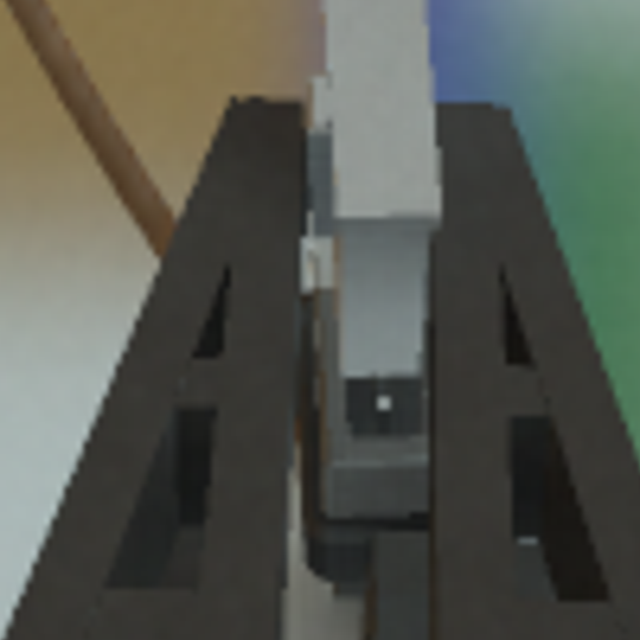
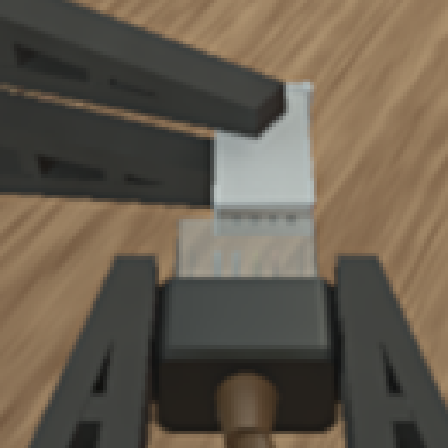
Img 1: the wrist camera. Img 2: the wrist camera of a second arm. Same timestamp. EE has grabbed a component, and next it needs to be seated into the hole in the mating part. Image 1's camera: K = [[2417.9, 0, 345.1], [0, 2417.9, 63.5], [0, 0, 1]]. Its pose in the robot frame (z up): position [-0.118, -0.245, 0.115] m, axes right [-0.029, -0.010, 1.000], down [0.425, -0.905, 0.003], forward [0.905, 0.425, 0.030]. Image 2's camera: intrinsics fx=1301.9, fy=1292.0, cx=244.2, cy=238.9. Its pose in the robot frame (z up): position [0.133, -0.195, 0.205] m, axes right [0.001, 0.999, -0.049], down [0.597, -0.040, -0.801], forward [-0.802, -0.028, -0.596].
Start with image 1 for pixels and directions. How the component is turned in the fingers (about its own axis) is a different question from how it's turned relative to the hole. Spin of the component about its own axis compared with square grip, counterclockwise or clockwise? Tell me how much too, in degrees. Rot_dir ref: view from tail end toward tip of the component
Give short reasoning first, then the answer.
Across its tip, its midline runs from (335, 289) to (412, 285)
Square in the fingers, that would run from (335, 286) to (412, 288)
So it's rolled about 5° counterclockwise
Answer: 5 deg counterclockwise
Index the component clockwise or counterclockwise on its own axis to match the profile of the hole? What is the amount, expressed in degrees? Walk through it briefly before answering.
Across its tip, its midline runs from (335, 289) to (412, 285)
Matched to the hole, that would run from (335, 289) to (412, 285)
So it's rolled about 0°
Answer: 0 deg
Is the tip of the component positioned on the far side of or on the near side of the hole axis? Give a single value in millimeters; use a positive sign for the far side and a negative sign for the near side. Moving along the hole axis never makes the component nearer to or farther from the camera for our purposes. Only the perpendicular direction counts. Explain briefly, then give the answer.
Image 1: tip at (373, 287), hole at (381, 348)
Image 2: tip at (264, 220), hole at (246, 246)
Let g be the gap along the axis, d the offset away from image 1's camera, and s the offset to the right in image 1
s ≈ -0.6 mm
In image 1 it looks 3.5 mm out along the axis: 0.32 g + 0.95 d + 0.01 s = 3.5
In image 2 it looks 2.8 mm out along the axis: 0.58 g + 0.08 d + 0.81 s = 2.8
Solving: g = 5.4 mm, d = 1.9 mm
Answer: +1.9
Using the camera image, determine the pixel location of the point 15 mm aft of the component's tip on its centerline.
(377, 191)
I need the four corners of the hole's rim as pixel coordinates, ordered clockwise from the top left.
(337, 263), (413, 259), (426, 435), (348, 440)
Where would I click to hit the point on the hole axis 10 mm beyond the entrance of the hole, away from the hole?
(384, 292)
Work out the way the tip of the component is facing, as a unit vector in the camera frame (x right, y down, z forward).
[0.00, 0.42, 0.91]
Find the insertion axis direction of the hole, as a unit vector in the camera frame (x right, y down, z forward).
[0.00, 0.43, 0.91]
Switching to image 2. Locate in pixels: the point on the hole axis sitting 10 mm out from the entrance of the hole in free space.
(246, 195)
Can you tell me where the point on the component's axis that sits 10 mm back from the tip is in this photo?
(262, 172)
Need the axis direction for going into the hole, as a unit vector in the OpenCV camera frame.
[0.00, 0.58, -0.82]
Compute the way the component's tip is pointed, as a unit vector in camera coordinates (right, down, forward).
[0.00, 0.58, -0.82]
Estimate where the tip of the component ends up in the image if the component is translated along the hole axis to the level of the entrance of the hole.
(264, 249)
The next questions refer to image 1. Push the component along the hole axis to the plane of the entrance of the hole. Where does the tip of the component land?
(372, 317)
